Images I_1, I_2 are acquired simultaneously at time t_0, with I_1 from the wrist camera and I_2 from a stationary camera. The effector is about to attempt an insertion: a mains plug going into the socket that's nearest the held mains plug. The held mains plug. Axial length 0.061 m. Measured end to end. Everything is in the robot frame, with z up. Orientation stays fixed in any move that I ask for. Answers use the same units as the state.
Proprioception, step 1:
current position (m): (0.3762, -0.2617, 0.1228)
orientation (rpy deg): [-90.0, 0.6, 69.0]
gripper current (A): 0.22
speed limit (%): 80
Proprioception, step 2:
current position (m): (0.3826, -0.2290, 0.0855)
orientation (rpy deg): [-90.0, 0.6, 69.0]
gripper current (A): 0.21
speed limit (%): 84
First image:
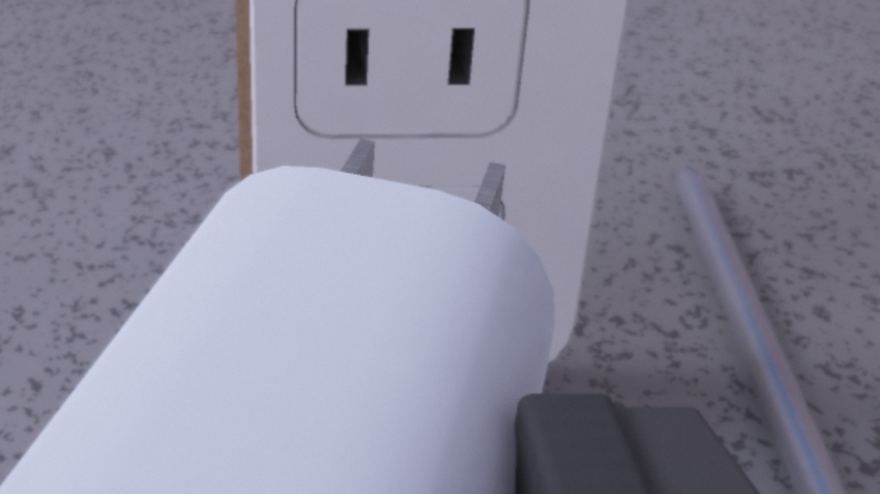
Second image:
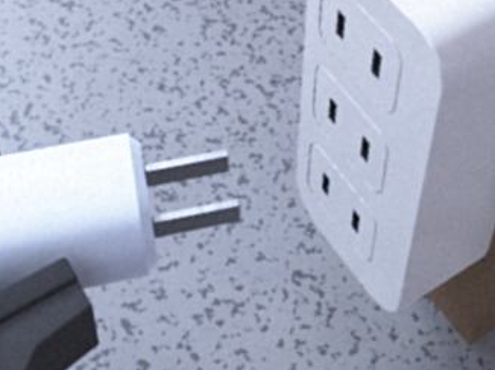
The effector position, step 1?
(0.3762, -0.2617, 0.1228)
